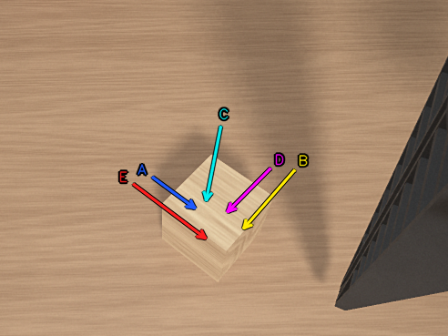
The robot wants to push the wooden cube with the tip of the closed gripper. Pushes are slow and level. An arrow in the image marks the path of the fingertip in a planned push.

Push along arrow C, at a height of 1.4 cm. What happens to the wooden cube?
It slides, and turns counterclockwise by about 25° (seen from above).

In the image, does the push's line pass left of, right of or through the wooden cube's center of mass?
Left of it

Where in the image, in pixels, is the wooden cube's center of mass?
(214, 219)

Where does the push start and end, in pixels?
From (220, 126) to (206, 199)
